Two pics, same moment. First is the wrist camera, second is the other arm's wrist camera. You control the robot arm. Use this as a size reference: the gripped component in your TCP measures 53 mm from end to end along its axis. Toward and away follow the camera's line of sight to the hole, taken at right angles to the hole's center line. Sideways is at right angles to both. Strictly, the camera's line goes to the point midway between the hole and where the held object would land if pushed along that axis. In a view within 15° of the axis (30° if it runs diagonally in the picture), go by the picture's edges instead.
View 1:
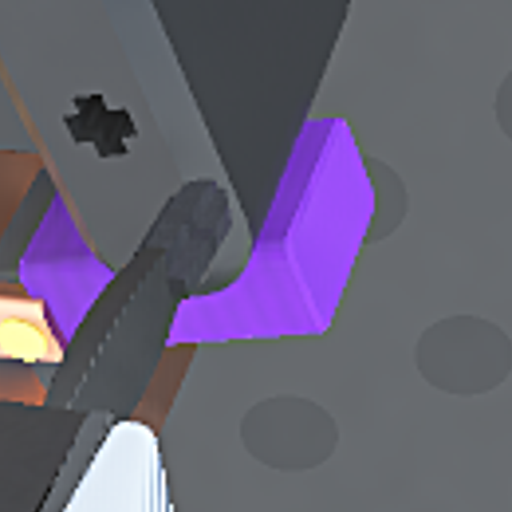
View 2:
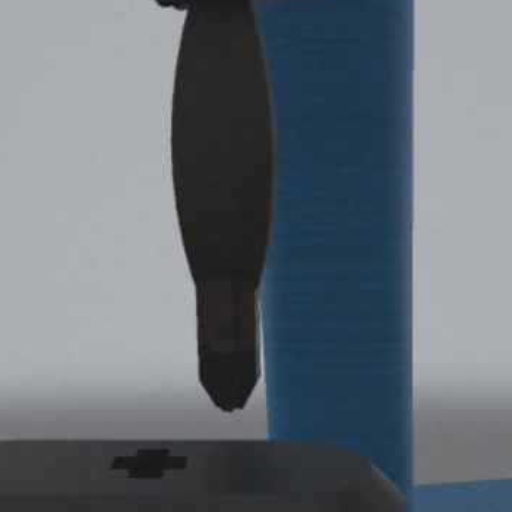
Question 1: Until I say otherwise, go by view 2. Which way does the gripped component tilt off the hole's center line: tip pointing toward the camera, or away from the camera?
away
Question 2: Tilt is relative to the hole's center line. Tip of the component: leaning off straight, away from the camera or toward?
Away
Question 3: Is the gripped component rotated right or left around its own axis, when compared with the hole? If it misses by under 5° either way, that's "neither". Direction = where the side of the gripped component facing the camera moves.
left
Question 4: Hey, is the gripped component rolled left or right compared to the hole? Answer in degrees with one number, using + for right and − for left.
-11.3
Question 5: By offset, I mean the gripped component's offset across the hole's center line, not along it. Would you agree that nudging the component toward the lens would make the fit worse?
No
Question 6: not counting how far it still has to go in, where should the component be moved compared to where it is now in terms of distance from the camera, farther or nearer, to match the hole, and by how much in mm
nearer, 7.1 mm
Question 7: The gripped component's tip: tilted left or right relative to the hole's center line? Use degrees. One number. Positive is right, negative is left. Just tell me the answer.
1.3
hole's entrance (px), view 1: (100, 126)
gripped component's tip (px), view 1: (212, 191)
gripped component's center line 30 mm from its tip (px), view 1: (56, 452)
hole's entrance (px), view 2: (149, 462)
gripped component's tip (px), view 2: (230, 406)
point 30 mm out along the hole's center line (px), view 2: (138, 35)
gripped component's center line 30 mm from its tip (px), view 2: (221, 23)
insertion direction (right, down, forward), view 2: [0.00, 0.98, 0.17]
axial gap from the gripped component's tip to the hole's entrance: 1.7 mm
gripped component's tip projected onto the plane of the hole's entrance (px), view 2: (230, 426)
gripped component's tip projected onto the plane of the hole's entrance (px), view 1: (218, 177)
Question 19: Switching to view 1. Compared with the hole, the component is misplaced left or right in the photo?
Right
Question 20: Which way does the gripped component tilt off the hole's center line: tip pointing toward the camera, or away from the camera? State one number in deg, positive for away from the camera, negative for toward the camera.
-3.4
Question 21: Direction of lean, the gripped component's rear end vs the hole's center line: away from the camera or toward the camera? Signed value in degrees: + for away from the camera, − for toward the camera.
3.4
